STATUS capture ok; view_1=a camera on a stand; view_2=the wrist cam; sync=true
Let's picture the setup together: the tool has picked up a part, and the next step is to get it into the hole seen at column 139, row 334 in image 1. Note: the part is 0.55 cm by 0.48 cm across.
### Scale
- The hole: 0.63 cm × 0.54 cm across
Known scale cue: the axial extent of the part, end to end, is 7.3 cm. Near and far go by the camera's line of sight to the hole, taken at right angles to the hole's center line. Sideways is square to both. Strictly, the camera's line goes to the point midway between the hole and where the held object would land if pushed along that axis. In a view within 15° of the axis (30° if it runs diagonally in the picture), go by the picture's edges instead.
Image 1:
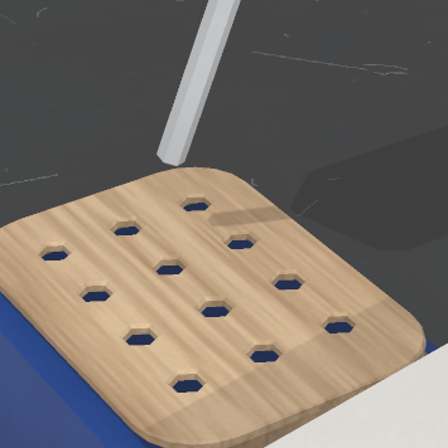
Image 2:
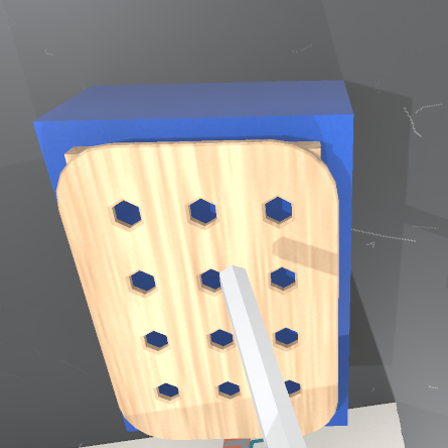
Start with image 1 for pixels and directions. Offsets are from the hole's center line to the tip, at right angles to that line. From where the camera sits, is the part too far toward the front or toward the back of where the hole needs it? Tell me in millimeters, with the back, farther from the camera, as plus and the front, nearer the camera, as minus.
+35 mm
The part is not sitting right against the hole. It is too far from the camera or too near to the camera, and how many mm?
Too far from the camera, by 35 mm.
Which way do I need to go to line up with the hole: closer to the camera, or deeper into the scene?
Closer to the camera.
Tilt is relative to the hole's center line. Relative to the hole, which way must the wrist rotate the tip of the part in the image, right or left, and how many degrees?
Right, 20 degrees
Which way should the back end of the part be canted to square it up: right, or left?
It should be canted left.
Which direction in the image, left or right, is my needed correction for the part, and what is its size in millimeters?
Left, 8 mm
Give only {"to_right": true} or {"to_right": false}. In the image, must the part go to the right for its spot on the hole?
{"to_right": false}
